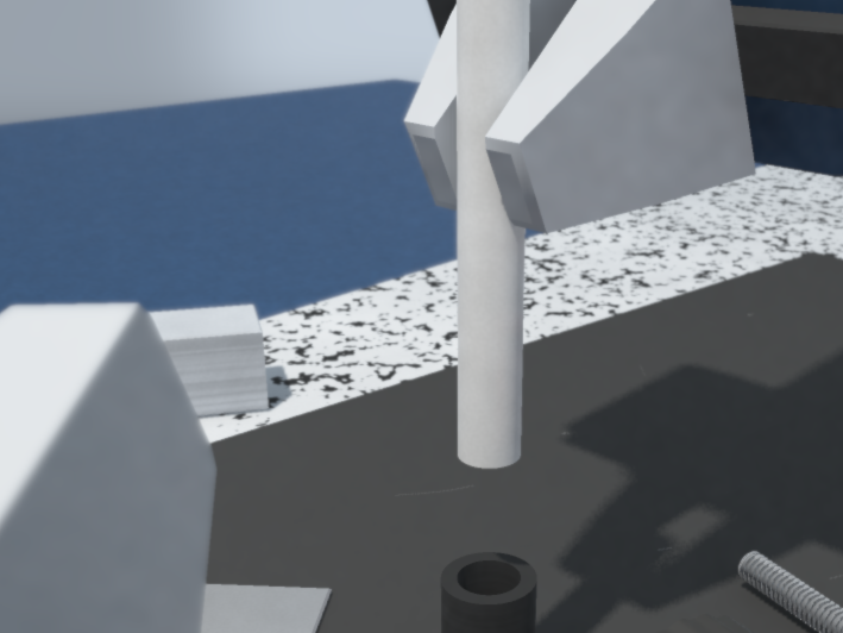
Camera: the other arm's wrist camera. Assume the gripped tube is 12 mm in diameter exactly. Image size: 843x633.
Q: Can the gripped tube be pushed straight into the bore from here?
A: Yes. It's lined up and straight, so push it straight in.

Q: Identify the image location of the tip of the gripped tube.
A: [489, 454]

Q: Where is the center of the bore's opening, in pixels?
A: [488, 577]

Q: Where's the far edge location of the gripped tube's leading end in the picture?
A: [489, 440]

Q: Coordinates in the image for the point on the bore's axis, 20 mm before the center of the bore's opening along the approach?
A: [489, 488]

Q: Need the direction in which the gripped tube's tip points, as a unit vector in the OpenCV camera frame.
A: [-0.03, 0.93, 0.38]

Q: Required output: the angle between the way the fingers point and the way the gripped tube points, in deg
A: 65

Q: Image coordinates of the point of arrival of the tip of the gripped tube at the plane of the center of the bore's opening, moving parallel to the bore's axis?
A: [488, 577]

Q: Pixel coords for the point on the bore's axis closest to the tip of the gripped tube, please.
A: [490, 453]
